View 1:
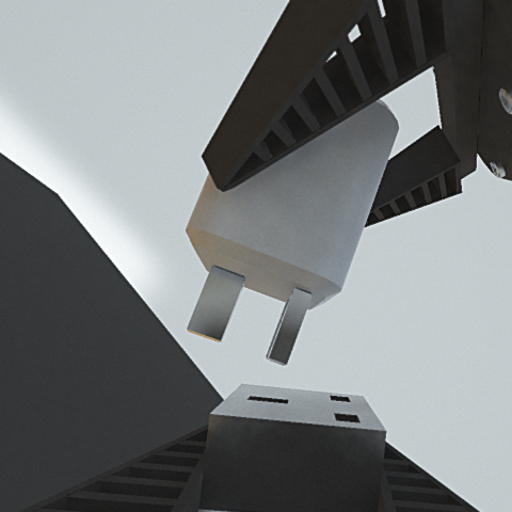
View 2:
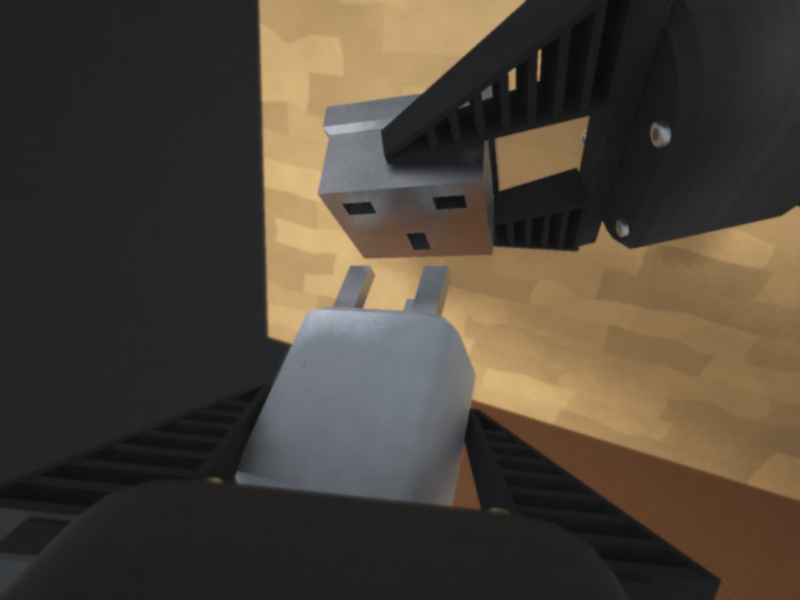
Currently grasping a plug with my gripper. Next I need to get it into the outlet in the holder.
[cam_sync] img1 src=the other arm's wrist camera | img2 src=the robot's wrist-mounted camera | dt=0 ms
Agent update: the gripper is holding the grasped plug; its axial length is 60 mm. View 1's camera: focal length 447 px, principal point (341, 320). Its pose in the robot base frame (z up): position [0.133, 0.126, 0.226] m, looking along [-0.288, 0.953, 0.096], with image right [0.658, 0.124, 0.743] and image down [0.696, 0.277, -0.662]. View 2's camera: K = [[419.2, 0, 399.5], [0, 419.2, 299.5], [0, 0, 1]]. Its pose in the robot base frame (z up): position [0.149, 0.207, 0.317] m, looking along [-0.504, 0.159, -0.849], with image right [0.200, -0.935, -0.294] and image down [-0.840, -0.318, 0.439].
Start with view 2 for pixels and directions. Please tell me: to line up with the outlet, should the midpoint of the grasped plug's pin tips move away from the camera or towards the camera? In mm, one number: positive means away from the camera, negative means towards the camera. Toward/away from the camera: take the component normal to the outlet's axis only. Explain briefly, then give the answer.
View 2: tip at (409, 290), outlet at (412, 227)
View 1: tip at (235, 348), outlet at (301, 403)
Let g be the gap along the axis, d the offset away from view 2's camera, and s the offset to the right in view 2
s ≈ 1.1 mm
In view 2 it looks 17.7 mm out along the axis: 0.86 g + 0.52 d = 17.7
In view 1 it looks -16.7 mm across the axis (right is positive): -0.96 d - 0.28 s = -16.7
Solving: g = 10.3 mm, d = 17.1 mm
So: -17.1
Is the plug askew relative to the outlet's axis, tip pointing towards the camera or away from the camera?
away
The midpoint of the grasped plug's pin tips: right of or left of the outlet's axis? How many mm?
right, 1.1 mm
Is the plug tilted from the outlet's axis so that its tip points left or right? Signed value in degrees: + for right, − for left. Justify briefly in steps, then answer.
Tip at (409, 290)
50 mm back along its center line: (353, 470)
If it were straight, that would be at (390, 481)
The difference has a component of 36.8 px left
At about 4.32 px/mm, that's 36.8 / 4.32 = 8.5 mm
Its tail end leans asin(8.5 / 50) = 10° that way, so its tip points right
So: 10
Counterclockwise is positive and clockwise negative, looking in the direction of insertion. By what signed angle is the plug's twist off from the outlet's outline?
+6°
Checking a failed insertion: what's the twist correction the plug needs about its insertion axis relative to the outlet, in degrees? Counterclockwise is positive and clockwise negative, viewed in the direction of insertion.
-6°
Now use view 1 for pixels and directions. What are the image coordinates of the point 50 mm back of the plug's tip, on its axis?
(308, 157)
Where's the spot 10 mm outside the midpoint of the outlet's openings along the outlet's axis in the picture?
(306, 359)
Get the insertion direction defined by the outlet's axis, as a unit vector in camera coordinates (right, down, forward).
[-0.11, 0.99, -0.01]
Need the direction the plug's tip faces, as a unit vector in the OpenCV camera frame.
[-0.33, 0.93, -0.13]
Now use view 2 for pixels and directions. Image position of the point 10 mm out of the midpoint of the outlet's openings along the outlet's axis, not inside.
(408, 262)
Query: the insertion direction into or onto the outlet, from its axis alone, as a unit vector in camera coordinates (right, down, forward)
[0.10, -0.93, 0.36]
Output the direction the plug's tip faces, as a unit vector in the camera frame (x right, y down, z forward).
[0.26, -0.81, 0.52]
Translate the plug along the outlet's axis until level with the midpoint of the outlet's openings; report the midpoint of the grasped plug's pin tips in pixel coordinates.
(413, 257)
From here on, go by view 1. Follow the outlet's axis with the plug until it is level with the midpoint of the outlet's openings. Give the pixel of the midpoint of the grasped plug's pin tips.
(230, 392)
